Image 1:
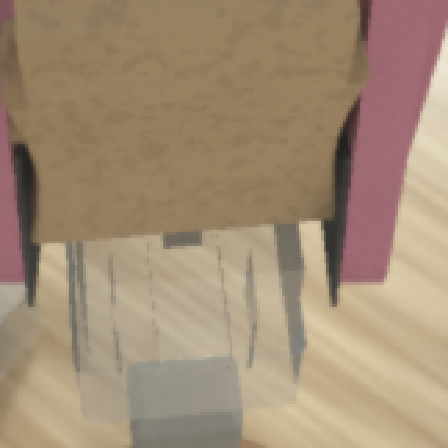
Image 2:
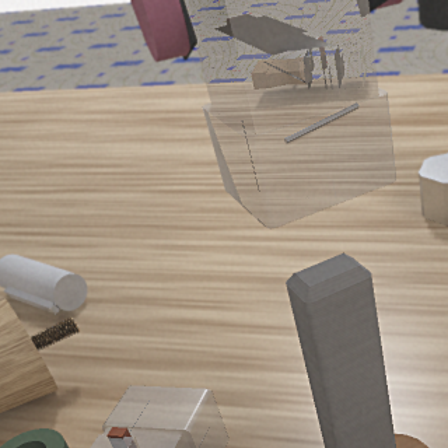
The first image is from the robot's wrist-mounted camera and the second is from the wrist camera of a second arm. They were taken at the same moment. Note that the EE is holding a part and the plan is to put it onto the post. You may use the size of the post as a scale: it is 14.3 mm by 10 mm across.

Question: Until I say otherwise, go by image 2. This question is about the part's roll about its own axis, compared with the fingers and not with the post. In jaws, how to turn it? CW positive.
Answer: +5°

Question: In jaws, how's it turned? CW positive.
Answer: -5°

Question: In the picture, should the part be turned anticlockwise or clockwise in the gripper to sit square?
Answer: clockwise
